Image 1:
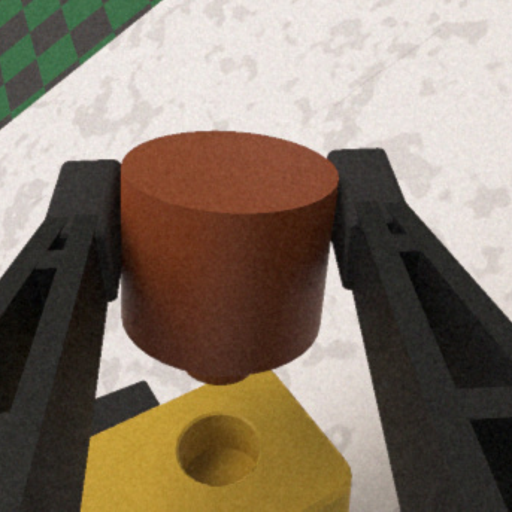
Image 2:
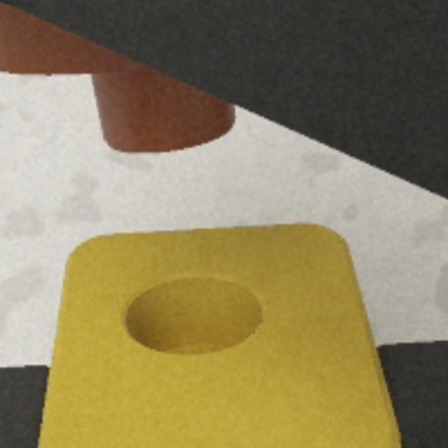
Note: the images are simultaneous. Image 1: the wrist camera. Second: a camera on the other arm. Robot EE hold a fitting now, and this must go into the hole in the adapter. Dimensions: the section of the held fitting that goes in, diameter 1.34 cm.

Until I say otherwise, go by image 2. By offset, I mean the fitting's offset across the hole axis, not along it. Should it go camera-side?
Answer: Yes.
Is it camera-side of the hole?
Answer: No.
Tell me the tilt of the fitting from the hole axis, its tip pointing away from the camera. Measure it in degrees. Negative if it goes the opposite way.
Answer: -9
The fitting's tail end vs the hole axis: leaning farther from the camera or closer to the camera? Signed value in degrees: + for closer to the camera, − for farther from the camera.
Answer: -9
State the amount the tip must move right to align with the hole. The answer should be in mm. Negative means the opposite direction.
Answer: 1
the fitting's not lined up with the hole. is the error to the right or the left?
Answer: to the left
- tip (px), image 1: (218, 360)
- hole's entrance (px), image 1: (219, 446)
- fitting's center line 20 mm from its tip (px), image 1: (224, 260)
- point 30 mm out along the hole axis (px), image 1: (211, 328)
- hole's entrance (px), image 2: (193, 310)
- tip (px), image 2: (170, 132)
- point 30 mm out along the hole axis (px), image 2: (174, 47)
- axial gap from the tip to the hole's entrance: 21 mm
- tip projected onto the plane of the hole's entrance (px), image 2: (184, 304)
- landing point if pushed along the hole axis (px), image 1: (223, 439)
